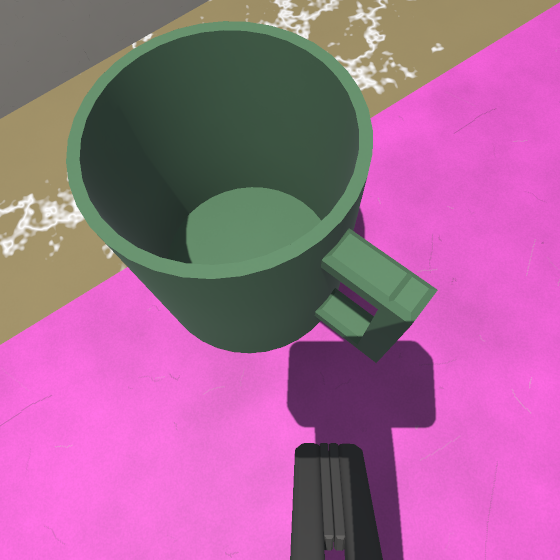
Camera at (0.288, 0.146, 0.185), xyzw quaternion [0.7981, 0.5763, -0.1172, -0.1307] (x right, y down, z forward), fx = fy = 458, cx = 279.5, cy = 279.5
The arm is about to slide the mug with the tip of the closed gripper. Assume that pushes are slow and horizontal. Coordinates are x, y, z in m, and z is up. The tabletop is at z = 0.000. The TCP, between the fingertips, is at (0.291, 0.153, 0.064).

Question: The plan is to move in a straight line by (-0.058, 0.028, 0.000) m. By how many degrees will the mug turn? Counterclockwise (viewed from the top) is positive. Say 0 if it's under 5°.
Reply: 21
